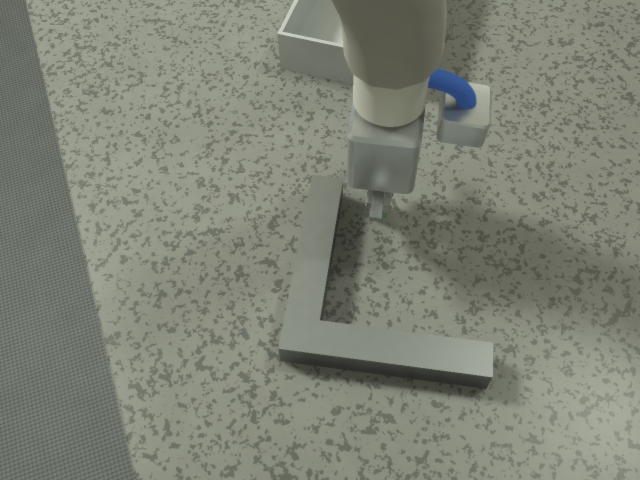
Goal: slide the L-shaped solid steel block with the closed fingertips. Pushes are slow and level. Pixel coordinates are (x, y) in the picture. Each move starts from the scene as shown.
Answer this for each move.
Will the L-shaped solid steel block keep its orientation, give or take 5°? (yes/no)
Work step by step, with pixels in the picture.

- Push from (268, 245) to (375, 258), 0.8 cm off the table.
Center of mass: (351, 302)
Looking along the push, its line passes 4.7 cm left of the center of mass.
Pushing on the left turns it clockwise.
Answer: no

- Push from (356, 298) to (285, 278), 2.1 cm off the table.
Center of mass: (351, 302)
Looking along the push, its line passes 0.1 cm right of the center of mass.
That leaves almost no lever to turn it.
Answer: yes

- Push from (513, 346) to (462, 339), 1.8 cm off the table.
Center of mass: (351, 302)
Looking along the push, its line passes 2.2 cm left of the center of mass.
The fingertip meets that side 39° from head-on, so it slides along it, and the force ends up near the center of mass.
Answer: yes

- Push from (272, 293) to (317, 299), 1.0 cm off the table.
Center of mass: (351, 302)
Looking along the push, its line passes 0.1 cm left of the center of mass.
That leaves almost no lever to turn it.
Answer: yes

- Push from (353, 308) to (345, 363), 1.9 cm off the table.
Center of mass: (351, 302)
Looking along the push, its line passes 0.2 cm left of the center of mass.
That leaves almost no lever to turn it.
Answer: yes

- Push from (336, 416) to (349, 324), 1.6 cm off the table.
Center of mass: (351, 302)
Looking along the push, its line passes 0.1 cm right of the center of mass.
That leaves almost no lever to turn it.
Answer: yes

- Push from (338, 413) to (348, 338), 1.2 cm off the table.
Center of mass: (351, 302)
Looking along the push, its line passes 0.2 cm right of the center of mass.
That leaves almost no lever to turn it.
Answer: yes

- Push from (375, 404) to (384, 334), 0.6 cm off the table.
Center of mass: (351, 302)
Looking along the push, its line passes 3.0 cm right of the center of mass.
Pushing on the right turns it counterclockwise.
Answer: no
